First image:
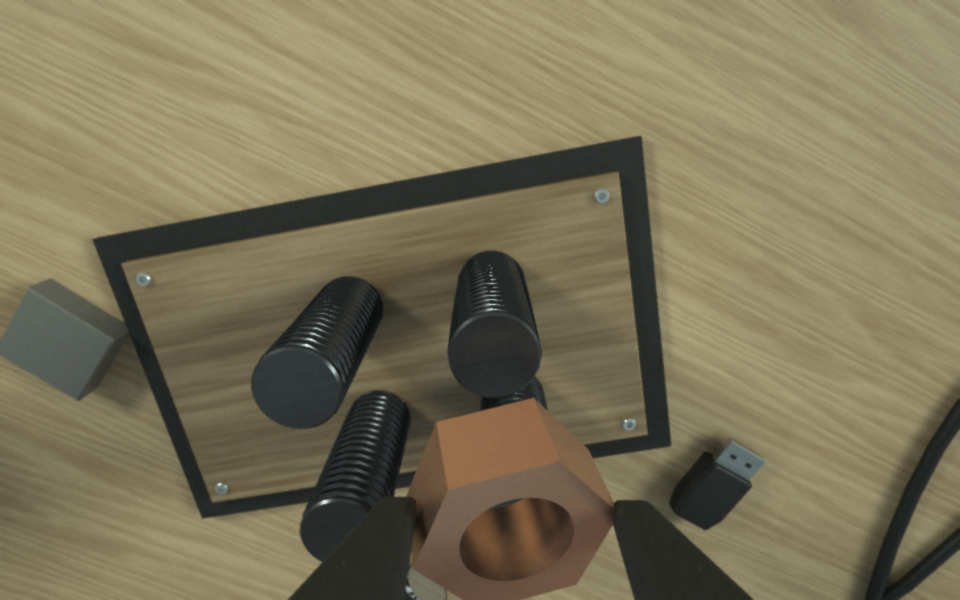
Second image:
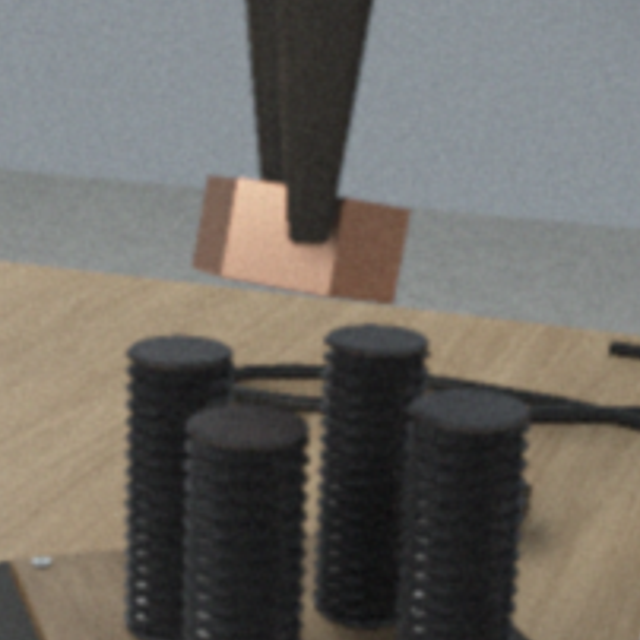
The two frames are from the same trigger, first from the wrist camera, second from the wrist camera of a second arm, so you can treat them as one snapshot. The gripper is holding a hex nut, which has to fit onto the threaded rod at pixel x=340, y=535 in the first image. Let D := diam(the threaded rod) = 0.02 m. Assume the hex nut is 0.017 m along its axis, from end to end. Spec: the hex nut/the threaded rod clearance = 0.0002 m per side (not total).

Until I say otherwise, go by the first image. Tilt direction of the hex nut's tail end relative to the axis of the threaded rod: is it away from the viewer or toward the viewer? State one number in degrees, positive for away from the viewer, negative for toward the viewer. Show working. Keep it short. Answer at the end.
Leading end at x=497, y=470
10 mm back along its center line: x=508, y=509
If it were straight, that would be at x=499, y=503
The difference has a component of 6.4 px away from the viewer
At about 4.66 px/mm, that's 6.4 / 4.66 = 1.4 mm
Its tail end leans asin(1.4 / 10) = 8° that way, so its leading end points toward the viewer
=> 8
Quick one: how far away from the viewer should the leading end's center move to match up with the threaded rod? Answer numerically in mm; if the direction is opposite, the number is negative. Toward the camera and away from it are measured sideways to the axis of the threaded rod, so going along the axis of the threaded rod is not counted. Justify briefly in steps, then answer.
The first image: leading end at x=497, y=470, threaded rod at x=340, y=535
The second image: leading end at x=290, y=286, threaded rod at x=470, y=406
Let g be the gap along the axis, d the offset away from the first image's camera, and s the offset to the right in the first image
s ≈ 30.4 mm
In the first image it looks -19.0 mm out along the axis: 0.66 g + 0.74 d - 0.12 s = -19.0
In the second image it looks 19.2 mm out along the axis: 0.95 g + 0.02 d + 0.3 s = 19.2
Solving: g = 11.3 mm, d = -30.8 mm
=> 30.8
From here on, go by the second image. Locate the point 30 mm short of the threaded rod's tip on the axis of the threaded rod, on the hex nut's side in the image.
x=482, y=224
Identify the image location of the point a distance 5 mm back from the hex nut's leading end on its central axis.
x=296, y=258
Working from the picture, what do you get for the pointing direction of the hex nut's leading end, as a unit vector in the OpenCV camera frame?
[-0.17, 0.98, 0.12]
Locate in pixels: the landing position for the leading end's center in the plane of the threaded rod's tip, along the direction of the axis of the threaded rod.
x=288, y=346
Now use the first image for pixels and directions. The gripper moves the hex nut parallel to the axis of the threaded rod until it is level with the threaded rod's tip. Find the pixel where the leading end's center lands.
x=496, y=440
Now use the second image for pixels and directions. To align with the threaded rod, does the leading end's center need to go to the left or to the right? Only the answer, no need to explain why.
Right
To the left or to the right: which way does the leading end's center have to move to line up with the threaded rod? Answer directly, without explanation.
Right
